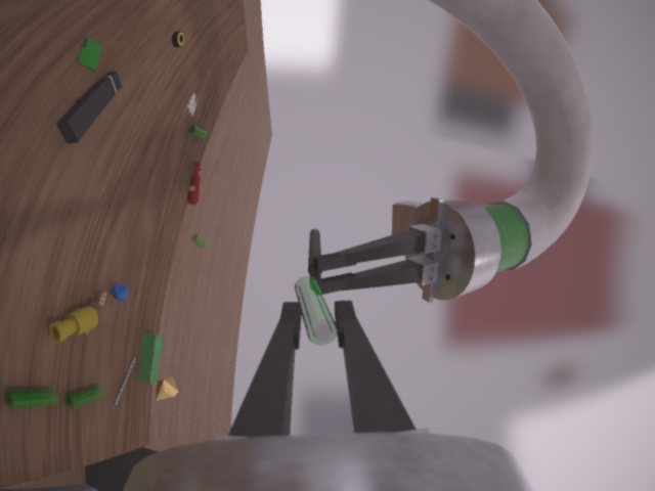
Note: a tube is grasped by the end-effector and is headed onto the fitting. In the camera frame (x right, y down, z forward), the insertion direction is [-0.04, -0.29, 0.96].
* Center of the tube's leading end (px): [305, 286]
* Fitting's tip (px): [315, 286]
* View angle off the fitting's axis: 25°
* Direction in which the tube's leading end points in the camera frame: [-0.21, -0.27, 0.94]
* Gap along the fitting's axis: 3.1 mm
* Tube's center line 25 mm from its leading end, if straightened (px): [304, 306]
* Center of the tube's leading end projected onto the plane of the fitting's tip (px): [305, 284]
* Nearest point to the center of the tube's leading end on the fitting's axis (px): [315, 289]
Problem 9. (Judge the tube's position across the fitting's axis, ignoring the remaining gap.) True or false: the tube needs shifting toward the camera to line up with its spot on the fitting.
False
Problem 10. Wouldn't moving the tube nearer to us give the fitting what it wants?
No
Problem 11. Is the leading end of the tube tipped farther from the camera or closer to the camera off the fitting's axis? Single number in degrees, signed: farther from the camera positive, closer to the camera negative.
1
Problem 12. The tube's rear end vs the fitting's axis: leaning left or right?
Right
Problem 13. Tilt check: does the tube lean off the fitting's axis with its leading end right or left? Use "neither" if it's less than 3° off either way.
Left
